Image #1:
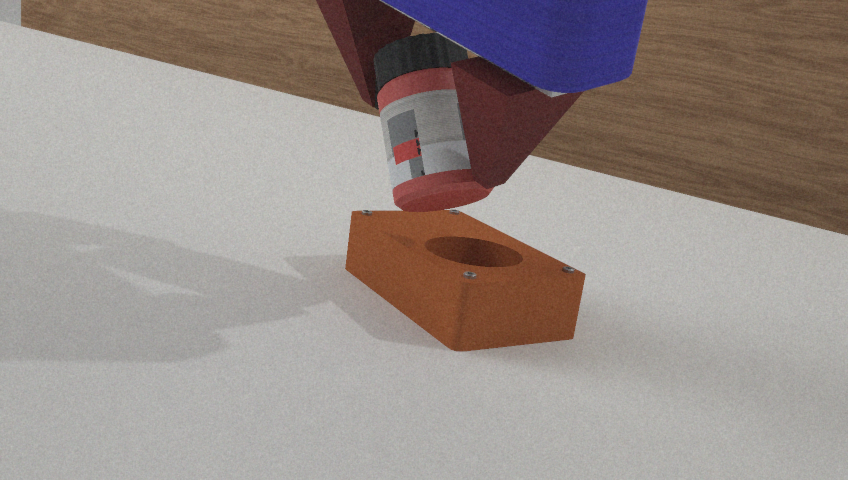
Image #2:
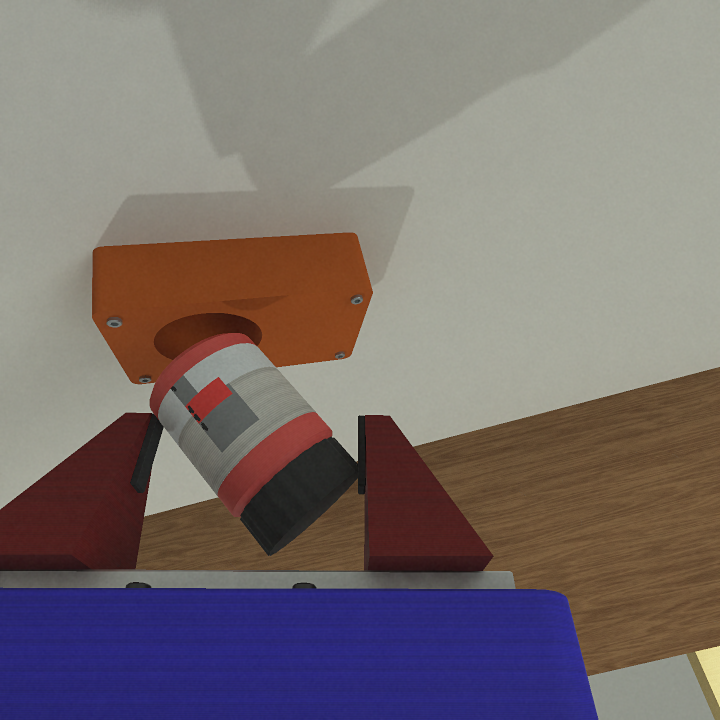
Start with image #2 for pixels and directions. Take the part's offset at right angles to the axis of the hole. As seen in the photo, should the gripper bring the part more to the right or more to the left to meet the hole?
It should bring it more to the right.
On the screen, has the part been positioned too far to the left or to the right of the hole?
It has been positioned too far to the left.
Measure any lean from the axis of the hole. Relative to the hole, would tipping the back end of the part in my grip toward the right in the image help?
No
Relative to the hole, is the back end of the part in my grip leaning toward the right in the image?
Yes
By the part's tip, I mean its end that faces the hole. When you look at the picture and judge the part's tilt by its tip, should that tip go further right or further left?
The tip should go further right.
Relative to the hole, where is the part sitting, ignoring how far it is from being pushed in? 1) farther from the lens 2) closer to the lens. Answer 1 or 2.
2
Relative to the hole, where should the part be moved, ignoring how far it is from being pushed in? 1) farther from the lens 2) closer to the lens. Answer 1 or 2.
1
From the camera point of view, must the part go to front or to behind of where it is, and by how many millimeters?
To behind, 17 mm
